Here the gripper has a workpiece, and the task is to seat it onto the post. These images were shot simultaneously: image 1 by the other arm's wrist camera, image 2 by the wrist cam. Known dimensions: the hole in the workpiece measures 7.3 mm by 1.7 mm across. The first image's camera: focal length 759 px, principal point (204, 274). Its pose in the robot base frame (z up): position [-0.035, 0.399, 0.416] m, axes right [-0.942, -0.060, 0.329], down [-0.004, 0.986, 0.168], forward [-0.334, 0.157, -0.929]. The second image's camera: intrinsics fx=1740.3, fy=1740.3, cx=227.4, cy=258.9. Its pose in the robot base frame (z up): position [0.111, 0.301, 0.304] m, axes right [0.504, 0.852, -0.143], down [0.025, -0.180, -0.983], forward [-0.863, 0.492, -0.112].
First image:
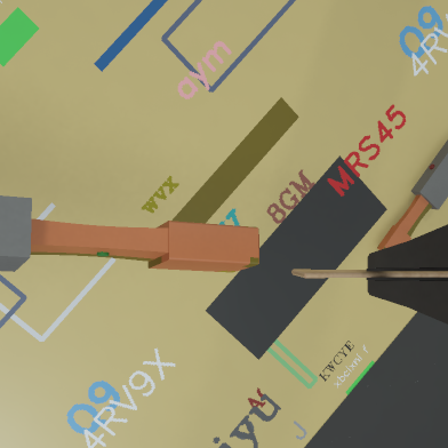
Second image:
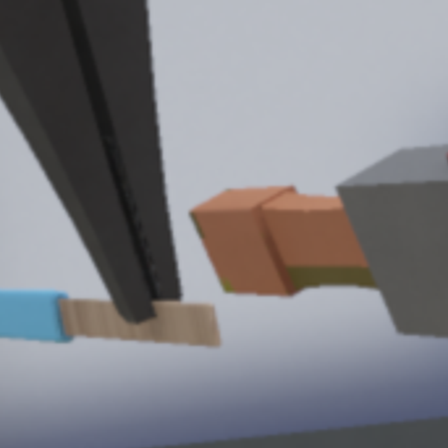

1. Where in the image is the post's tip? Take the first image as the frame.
(297, 273)
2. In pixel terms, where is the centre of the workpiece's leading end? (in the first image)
(245, 250)
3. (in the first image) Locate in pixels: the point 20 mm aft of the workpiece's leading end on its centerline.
(147, 244)
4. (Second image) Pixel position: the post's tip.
(215, 325)
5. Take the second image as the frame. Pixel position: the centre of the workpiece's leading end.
(226, 241)
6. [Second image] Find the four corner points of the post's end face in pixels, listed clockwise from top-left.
(207, 304), (214, 302), (223, 345), (216, 347)
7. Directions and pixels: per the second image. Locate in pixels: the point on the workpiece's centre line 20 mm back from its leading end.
(299, 241)
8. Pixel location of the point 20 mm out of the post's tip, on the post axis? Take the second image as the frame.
(287, 329)
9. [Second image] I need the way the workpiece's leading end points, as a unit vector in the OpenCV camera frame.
[-0.46, -0.01, 0.89]
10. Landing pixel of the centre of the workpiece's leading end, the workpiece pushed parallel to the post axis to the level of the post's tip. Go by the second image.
(160, 243)
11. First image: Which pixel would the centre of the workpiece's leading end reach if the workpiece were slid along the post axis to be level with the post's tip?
(331, 251)
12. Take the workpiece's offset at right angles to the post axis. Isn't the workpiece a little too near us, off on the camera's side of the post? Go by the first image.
Yes
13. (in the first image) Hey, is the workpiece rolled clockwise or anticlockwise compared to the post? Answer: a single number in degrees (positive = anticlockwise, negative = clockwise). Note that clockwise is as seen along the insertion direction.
14.5
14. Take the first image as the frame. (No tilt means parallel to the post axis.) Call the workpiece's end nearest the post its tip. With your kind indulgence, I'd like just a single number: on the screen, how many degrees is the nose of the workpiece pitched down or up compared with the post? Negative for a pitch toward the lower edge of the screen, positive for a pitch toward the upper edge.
-2.6°
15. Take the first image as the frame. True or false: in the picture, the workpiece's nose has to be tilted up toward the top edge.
True
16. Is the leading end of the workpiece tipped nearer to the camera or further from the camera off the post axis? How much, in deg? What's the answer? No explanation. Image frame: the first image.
0.0°
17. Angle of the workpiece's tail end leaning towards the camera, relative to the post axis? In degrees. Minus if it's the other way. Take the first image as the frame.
0.0
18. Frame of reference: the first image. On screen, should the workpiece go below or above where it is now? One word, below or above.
below
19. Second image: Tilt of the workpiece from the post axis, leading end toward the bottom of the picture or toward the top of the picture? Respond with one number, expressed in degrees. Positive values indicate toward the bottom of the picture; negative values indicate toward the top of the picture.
-0.9
